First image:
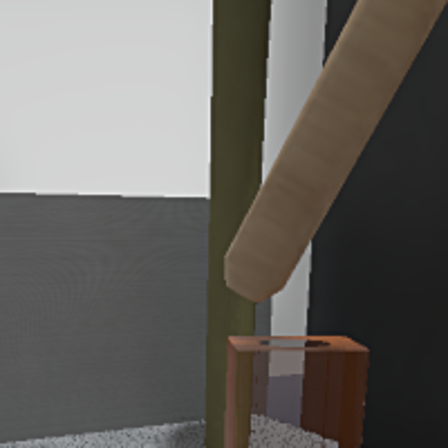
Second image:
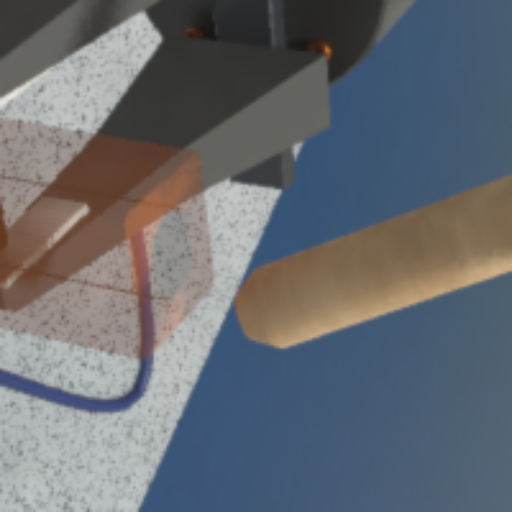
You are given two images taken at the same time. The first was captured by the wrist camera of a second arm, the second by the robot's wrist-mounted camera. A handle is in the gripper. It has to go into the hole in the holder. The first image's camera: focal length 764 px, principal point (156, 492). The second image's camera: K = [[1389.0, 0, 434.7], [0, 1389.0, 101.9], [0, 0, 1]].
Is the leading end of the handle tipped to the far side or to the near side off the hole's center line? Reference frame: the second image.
far side
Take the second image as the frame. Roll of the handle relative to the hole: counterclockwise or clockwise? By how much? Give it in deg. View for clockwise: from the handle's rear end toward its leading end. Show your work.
Across its leading end, its midline runs from (238, 293) to (256, 339)
Matched to the hole, that would run from (235, 296) to (259, 336)
So it's rolled about 17° clockwise
Final answer: 17 degrees clockwise
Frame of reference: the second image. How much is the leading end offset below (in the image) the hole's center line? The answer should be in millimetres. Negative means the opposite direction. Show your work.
Leading end at (247, 316), hole at (172, 254)
Gap along the axis ≈ 9.2 mm
Pushed straight in, it lands at (189, 304)
Its miss has a component of 45.5 px toward the bottom of the picture
Scale that way ≈ 7.23 px/mm
Offset = 45.5 / 7.23 = 6.3 mm
Final answer: 6.3
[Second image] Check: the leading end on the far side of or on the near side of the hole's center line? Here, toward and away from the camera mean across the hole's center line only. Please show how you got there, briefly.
The second image: leading end at (247, 316), hole at (172, 254)
The first image: leading end at (243, 292), hole at (294, 343)
Let g be the gap along the axis, d the offset away from the second image's camera, and s the offset downward in the second image
s ≈ 6.3 mm
In the second image it looks 12.0 mm out along the axis: 0.88 g + 0.47 d - 0.01 s = 12.0
In the first image it looks 8.5 mm out along the axis: 0.99 g - 0.11 d + 0.06 s = 8.5
Solving: g = 9.2 mm, d = 8.5 mm
Final answer: far side
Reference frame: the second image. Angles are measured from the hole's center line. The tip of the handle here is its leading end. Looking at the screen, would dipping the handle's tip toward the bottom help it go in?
No
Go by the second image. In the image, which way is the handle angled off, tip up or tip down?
Tip down
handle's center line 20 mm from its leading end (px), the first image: (302, 184)
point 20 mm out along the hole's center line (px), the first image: (300, 228)
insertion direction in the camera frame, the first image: [0.00, 0.95, 0.32]
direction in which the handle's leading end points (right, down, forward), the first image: [-0.44, 0.78, 0.44]
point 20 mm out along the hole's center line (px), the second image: (304, 279)
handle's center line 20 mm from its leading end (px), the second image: (370, 272)
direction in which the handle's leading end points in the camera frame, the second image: [-0.88, 0.35, 0.33]
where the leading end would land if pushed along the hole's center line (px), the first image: (241, 345)
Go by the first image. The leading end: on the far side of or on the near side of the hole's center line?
near side
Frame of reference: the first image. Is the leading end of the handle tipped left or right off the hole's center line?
left
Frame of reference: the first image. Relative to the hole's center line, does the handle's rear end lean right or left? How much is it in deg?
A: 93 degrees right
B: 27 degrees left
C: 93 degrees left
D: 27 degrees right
D
